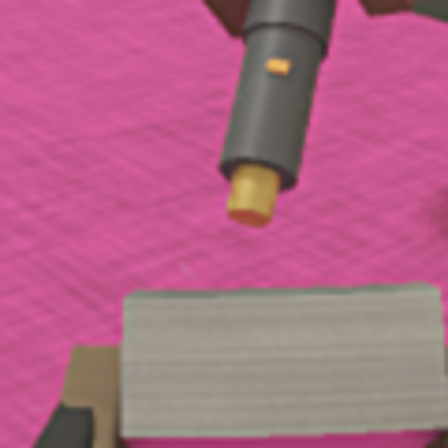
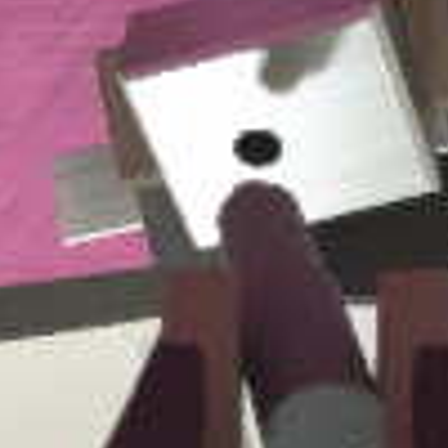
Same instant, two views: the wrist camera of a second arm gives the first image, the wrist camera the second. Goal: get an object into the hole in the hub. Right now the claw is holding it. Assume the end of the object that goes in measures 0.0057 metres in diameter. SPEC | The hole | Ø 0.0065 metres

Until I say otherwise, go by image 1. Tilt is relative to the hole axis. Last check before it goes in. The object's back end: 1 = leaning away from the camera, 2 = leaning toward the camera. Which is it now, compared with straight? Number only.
1
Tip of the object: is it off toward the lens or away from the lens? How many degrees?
Toward the lens, 6°
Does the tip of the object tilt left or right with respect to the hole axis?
left
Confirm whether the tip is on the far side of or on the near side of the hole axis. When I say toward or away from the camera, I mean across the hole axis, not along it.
far side
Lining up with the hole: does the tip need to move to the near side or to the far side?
near side
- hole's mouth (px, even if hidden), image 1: (249, 313)
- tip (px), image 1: (248, 218)
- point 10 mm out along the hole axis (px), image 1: (247, 231)
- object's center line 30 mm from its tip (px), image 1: (292, 10)
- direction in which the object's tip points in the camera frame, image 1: [-0.18, 0.80, -0.57]
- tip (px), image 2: (251, 197)
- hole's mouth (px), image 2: (257, 148)
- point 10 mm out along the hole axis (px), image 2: (254, 195)
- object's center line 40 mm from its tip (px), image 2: (311, 390)
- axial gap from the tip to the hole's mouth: 12.1 mm
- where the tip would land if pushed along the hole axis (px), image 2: (255, 139)
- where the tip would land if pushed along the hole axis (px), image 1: (251, 315)
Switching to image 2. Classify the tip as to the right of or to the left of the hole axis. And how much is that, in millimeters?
left, 0.3 mm
